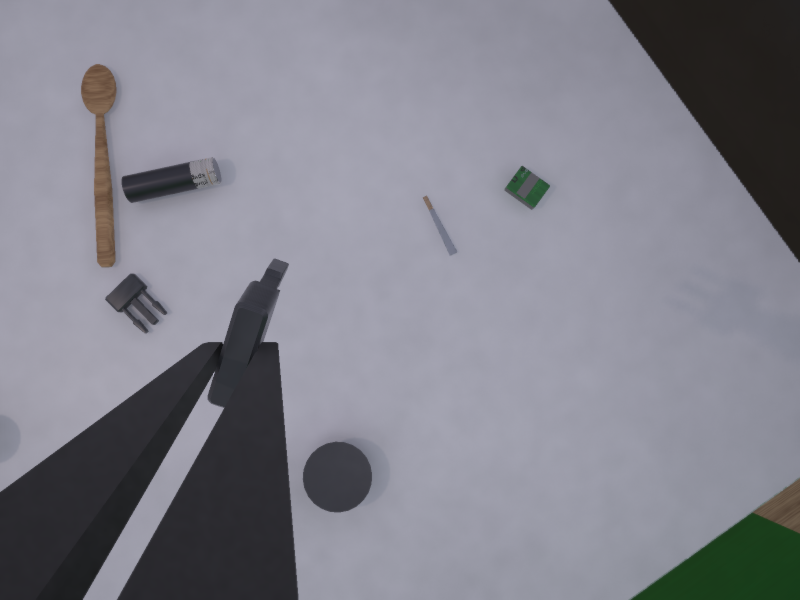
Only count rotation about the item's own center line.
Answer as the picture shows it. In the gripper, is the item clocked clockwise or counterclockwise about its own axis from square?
clockwise
